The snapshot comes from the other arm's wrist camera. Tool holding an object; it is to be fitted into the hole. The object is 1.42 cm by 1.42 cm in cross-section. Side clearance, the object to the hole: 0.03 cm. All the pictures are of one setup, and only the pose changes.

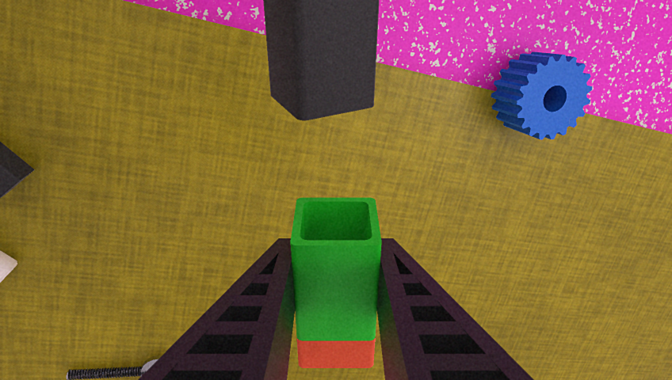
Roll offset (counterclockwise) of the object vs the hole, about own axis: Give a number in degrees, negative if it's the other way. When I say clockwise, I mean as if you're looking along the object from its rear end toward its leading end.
27

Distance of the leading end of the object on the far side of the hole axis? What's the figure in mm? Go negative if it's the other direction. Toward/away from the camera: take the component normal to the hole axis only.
-4
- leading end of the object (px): (320, 100)

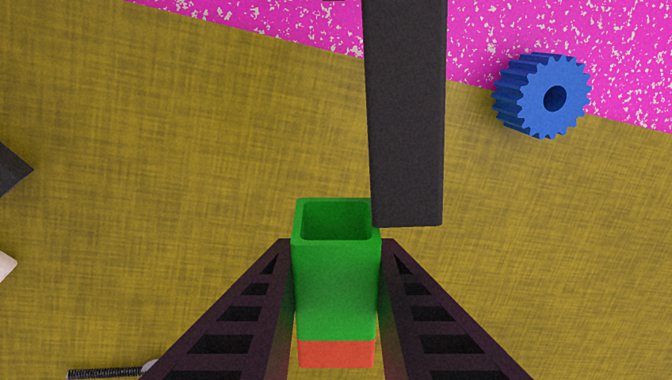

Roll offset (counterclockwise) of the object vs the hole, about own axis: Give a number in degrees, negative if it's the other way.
-4

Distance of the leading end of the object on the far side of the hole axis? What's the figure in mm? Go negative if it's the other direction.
2
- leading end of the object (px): (404, 211)

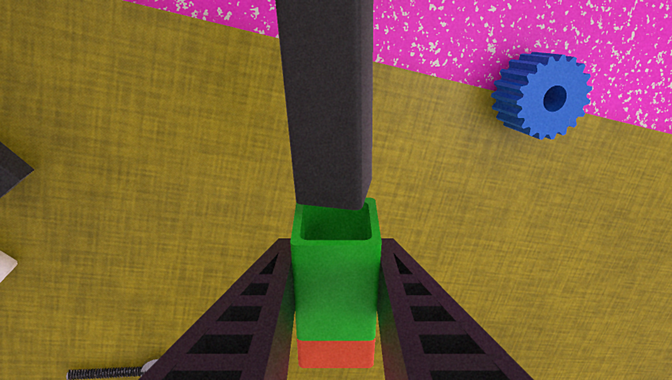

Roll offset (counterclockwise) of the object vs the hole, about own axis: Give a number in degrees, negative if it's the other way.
-14

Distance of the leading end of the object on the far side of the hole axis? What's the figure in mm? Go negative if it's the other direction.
4
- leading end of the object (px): (335, 189)

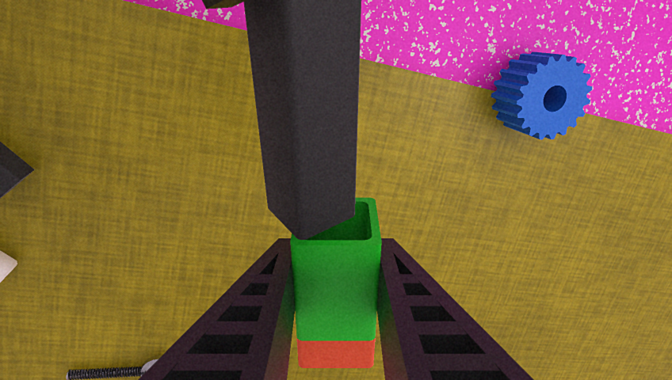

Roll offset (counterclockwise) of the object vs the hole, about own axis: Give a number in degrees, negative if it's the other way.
36

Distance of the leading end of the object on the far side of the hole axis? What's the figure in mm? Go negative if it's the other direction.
1
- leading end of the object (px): (310, 210)

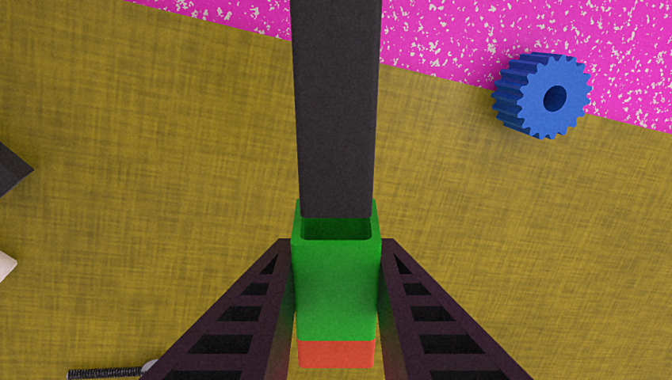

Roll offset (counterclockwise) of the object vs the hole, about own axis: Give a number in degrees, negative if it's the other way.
0

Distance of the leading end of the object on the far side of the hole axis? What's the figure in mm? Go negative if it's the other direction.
0
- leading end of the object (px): (336, 199)

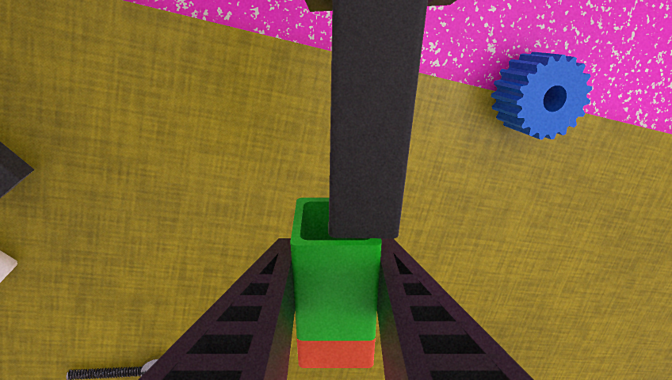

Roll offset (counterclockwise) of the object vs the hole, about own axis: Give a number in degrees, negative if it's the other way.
0

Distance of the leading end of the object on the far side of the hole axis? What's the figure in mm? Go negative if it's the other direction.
0
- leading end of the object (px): (362, 217)

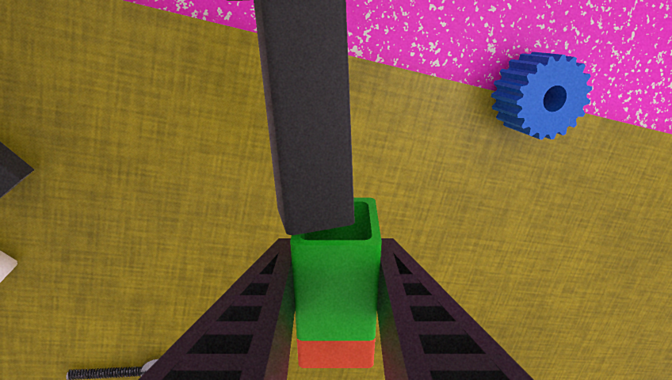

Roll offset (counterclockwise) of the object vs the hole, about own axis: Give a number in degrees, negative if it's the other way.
15
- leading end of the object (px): (314, 215)

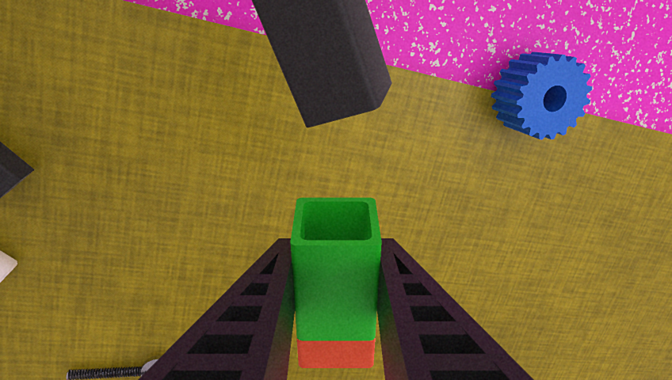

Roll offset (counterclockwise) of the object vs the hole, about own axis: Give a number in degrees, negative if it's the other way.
-16

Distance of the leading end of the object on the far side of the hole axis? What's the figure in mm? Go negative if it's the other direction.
-1
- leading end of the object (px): (350, 104)
